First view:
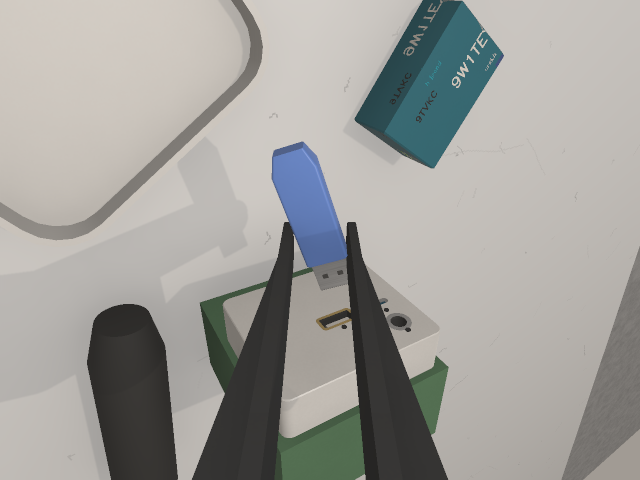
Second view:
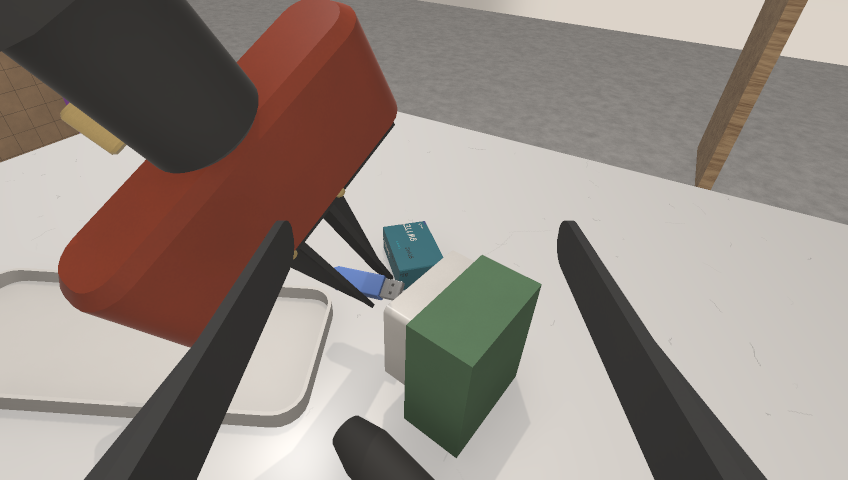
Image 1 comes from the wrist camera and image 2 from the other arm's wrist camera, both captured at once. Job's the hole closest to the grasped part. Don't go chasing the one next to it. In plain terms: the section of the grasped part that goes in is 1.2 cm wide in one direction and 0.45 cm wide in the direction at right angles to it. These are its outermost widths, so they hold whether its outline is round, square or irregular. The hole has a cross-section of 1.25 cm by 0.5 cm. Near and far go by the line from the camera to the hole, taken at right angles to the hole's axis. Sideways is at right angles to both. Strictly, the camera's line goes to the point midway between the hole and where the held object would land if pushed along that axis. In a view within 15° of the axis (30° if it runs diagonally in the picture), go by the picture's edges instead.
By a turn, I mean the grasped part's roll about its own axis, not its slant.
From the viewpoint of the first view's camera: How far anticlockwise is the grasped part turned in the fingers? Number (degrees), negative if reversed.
0
